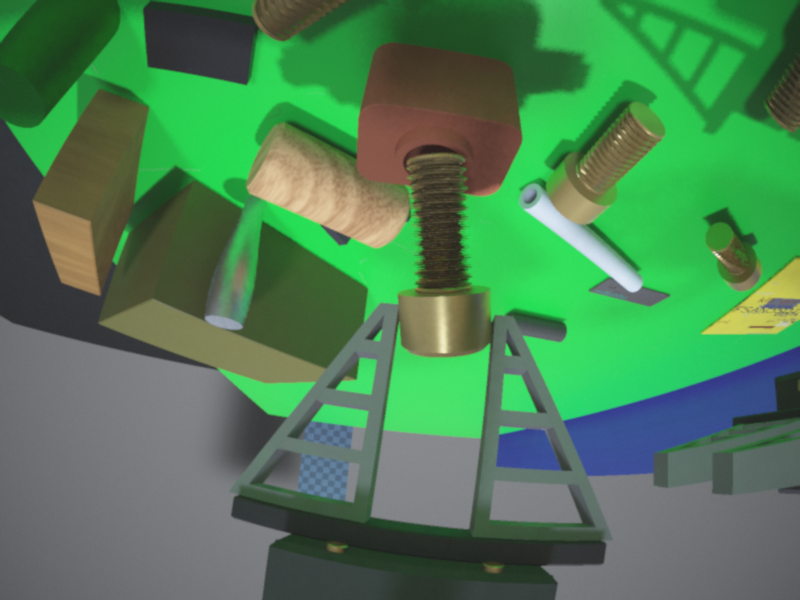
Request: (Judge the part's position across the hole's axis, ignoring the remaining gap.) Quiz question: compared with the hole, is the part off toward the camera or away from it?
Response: Toward it
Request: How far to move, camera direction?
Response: 7.0 mm away from the camera.
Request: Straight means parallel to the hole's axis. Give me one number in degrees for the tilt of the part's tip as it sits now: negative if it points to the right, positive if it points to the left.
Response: +7°
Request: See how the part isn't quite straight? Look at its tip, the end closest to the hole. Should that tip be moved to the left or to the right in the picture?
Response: Right
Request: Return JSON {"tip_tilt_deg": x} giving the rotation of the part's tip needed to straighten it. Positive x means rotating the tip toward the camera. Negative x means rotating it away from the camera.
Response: {"tip_tilt_deg": -31}
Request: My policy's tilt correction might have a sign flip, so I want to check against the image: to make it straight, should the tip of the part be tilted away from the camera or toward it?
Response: The tip should be tilted away from the camera.
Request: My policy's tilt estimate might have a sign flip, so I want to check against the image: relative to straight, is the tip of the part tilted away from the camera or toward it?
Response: The tip is tilted toward the camera.
